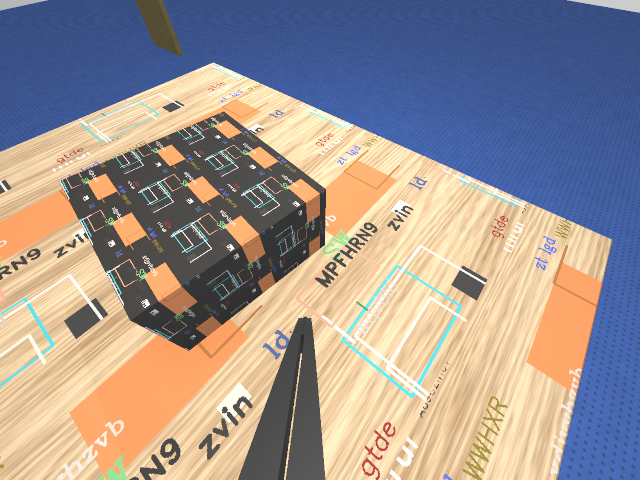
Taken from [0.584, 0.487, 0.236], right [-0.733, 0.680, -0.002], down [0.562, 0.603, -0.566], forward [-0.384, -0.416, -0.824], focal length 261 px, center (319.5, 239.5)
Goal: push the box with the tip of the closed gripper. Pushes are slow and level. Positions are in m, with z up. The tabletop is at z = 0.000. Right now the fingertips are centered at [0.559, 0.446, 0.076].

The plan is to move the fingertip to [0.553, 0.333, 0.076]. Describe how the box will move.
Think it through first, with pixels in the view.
The push goes from [305, 325] to [217, 215].
In the view, it goes mostly up.
The center of mass is at [208, 217]. Projected to the push's height, it's at [193, 191].
The push's line passes through the center of mass.
Pushing up, through the center of mass, slides it with almost no turn.
Answer: It slides along with almost no turn.
